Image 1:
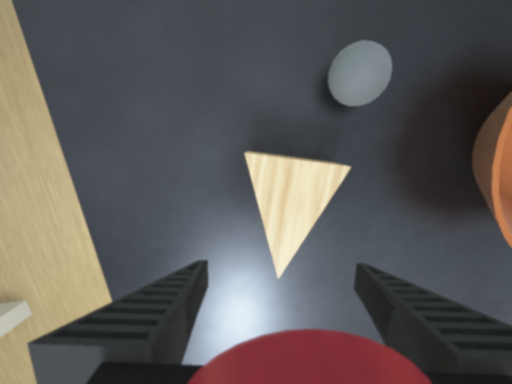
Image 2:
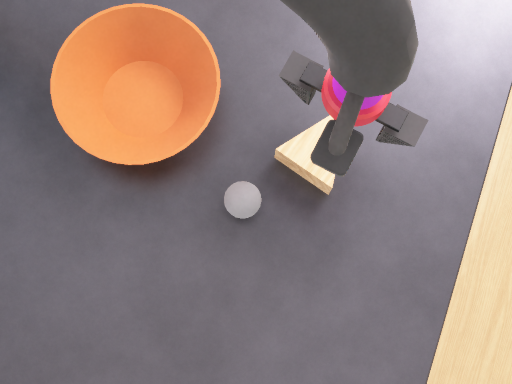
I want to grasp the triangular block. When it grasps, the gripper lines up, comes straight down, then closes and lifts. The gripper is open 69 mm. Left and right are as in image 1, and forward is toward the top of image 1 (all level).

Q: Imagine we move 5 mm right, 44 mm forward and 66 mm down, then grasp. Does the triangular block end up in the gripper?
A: No.
